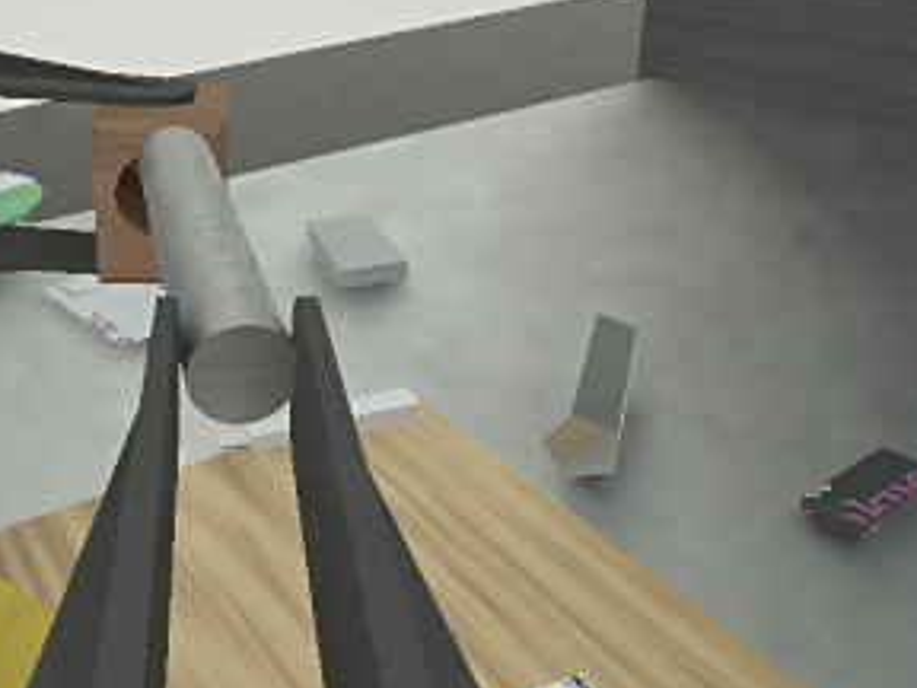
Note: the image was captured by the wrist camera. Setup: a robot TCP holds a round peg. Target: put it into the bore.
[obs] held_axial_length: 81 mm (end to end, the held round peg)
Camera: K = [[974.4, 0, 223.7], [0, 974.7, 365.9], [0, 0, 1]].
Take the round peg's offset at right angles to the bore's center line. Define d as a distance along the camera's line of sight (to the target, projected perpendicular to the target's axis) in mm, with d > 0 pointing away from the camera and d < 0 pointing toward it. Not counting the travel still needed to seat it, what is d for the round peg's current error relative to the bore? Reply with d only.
-9.7

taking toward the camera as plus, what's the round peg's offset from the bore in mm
+9.7 mm

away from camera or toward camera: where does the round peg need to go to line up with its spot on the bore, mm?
away from camera, 9.7 mm

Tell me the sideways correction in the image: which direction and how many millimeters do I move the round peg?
Left, 2.3 mm

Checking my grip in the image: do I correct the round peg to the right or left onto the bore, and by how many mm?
Left, 2.3 mm

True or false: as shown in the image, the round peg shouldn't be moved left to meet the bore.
False

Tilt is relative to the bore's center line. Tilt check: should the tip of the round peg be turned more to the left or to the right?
right

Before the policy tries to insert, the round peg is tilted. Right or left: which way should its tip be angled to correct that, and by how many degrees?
Right, 8.3 degrees

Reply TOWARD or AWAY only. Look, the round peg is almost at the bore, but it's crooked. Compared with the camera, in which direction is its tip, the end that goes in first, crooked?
TOWARD

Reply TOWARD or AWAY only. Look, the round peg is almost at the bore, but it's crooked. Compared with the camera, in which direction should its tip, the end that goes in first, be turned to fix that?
AWAY

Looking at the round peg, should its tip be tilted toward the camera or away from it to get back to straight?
away
